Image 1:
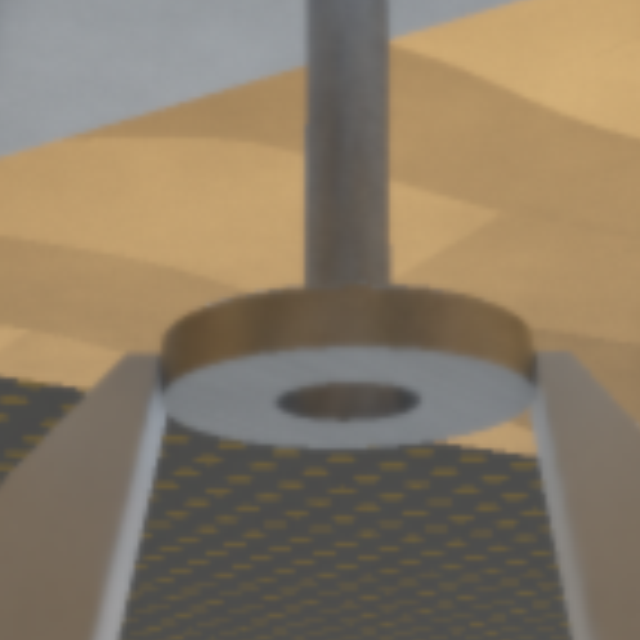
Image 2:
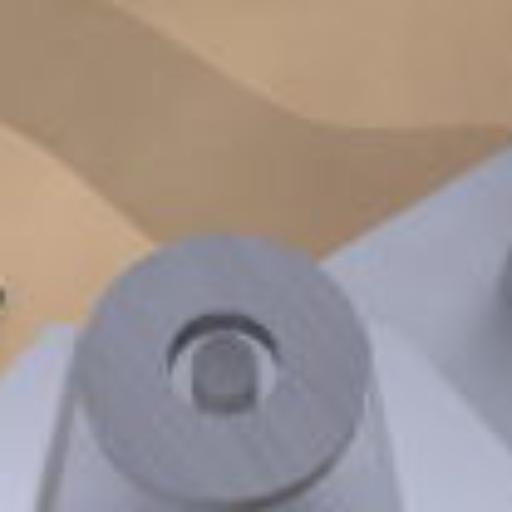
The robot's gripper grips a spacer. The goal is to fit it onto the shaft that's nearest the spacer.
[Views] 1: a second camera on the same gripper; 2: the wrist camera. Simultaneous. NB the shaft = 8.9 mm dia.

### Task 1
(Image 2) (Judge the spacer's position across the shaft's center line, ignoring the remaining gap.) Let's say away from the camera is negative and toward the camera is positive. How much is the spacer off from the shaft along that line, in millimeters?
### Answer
+2 mm
